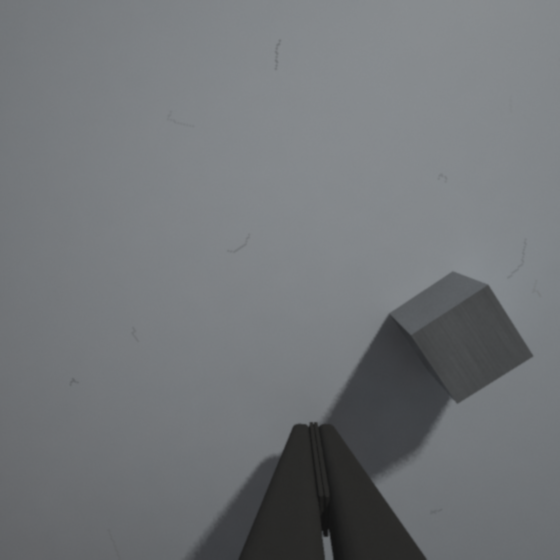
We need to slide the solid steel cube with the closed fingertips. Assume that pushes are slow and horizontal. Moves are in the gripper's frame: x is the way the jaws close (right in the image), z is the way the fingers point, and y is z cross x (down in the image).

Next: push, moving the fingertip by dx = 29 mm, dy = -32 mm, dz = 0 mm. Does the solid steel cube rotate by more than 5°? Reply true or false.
true

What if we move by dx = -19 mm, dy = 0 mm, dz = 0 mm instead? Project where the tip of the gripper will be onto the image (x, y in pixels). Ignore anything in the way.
[248, 437]
